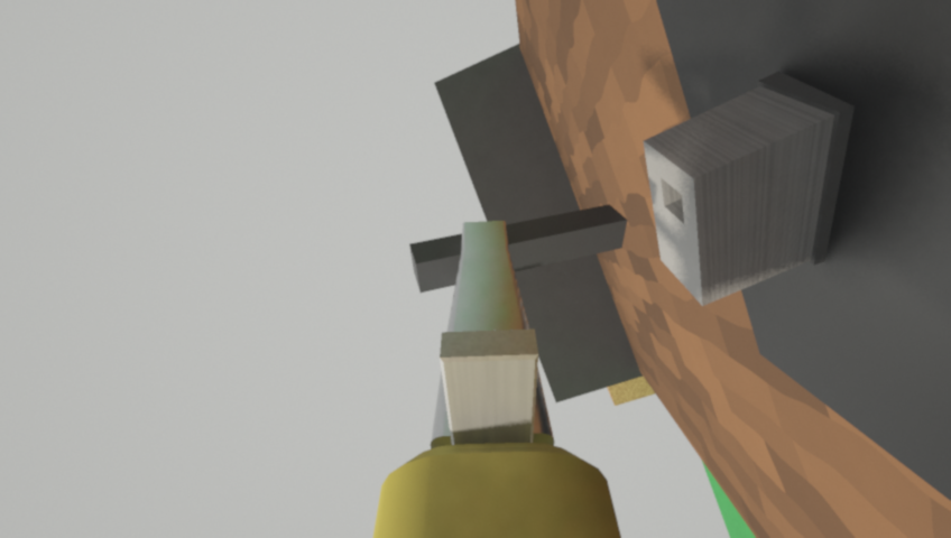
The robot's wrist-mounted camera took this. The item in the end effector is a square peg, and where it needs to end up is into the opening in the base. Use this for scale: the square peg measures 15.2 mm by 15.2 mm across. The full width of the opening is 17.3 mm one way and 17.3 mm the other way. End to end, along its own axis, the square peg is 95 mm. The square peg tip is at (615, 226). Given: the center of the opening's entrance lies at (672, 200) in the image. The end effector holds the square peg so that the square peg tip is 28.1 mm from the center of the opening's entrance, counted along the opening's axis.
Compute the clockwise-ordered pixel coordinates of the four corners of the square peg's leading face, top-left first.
(609, 204), (627, 219), (621, 248), (605, 231)
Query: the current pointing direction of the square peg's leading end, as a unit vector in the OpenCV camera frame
[0.96, -0.21, 0.20]
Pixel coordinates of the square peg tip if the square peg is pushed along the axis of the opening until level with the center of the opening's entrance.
(672, 200)
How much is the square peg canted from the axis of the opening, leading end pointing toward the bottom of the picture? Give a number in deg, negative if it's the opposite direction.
11.2
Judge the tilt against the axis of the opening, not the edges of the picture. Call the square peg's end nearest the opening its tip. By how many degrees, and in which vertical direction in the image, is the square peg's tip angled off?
11.2° down
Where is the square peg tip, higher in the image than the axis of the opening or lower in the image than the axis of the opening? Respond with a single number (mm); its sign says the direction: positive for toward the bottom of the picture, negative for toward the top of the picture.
0
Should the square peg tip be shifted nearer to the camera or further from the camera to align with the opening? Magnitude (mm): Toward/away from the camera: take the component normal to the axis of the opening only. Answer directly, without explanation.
1 mm further
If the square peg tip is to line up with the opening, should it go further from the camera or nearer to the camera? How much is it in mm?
1 mm further
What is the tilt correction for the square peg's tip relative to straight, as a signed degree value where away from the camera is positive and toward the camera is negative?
-17.5°
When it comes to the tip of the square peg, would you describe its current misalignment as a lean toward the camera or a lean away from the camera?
Away
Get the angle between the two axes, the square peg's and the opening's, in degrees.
20.7
